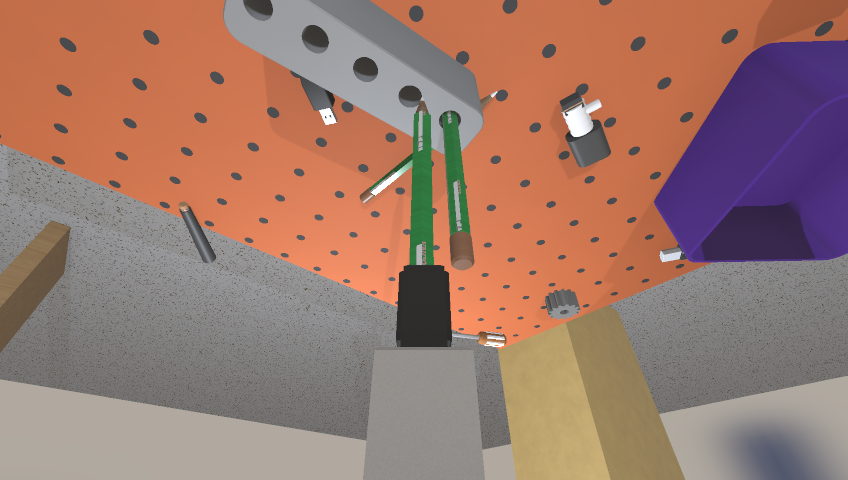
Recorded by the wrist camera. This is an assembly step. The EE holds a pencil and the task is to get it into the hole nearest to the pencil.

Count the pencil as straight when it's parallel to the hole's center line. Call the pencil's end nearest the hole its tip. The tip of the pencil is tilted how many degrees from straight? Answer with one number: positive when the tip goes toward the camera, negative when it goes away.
+2.1°

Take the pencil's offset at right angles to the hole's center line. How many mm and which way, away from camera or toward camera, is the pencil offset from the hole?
5.8 mm toward the camera.

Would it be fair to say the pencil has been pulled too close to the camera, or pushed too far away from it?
pulled

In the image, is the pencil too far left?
No

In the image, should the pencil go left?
Yes
